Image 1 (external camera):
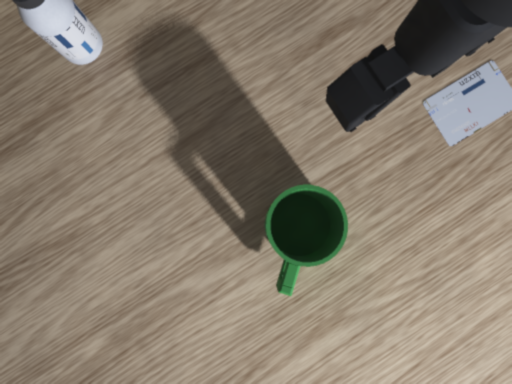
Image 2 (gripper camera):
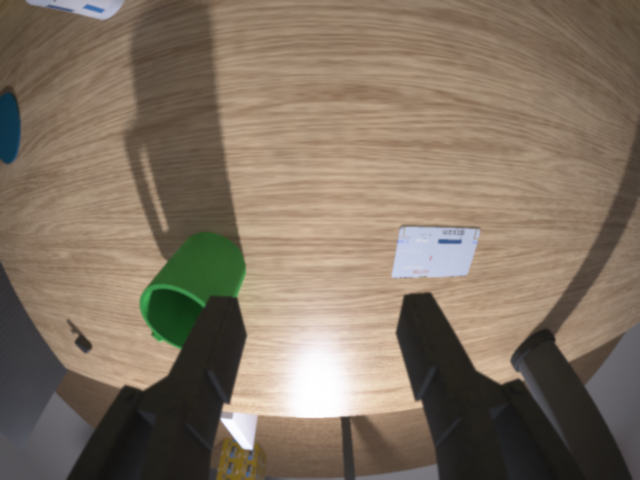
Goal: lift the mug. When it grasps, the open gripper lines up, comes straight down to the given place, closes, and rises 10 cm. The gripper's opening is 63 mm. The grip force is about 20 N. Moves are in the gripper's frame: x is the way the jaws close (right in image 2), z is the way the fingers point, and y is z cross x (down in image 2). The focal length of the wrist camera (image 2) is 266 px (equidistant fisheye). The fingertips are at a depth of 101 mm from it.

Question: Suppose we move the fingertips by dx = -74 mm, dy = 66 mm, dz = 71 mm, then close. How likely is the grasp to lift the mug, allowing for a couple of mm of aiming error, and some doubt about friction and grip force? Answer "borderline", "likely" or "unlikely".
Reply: likely

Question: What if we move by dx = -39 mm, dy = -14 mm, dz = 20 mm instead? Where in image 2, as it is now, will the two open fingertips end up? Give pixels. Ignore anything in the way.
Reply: [171, 261] and [301, 261]

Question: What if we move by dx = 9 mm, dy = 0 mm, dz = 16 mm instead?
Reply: [271, 292] and [409, 289]
